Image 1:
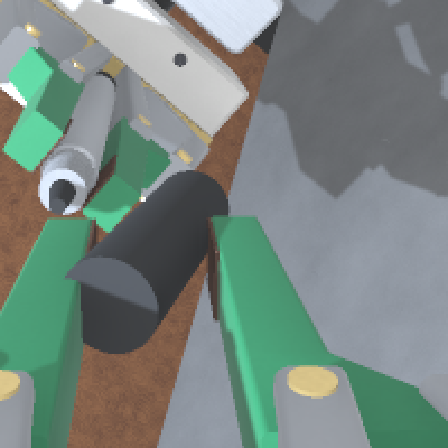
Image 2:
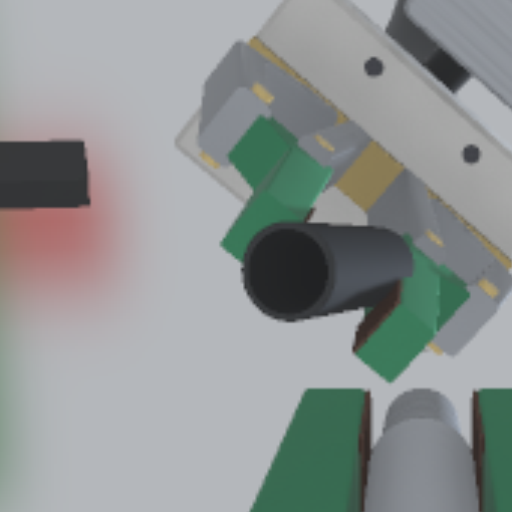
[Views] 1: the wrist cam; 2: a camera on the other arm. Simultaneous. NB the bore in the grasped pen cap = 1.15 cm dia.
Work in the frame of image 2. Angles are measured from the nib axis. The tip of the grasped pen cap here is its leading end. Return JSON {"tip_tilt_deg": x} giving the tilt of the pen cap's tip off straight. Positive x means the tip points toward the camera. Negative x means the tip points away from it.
{"tip_tilt_deg": 8}
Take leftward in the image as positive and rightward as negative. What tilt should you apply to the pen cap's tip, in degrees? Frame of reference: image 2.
-16°
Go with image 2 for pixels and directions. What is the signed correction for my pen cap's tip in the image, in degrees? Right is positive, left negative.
16°
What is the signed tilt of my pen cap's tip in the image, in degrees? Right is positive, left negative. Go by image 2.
-16°
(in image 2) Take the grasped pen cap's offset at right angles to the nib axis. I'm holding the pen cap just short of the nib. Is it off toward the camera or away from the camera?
It's off toward the camera.
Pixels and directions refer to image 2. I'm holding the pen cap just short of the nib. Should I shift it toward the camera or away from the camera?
I should shift it away from the camera.
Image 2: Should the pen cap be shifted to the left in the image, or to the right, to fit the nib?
It should be shifted to the right.
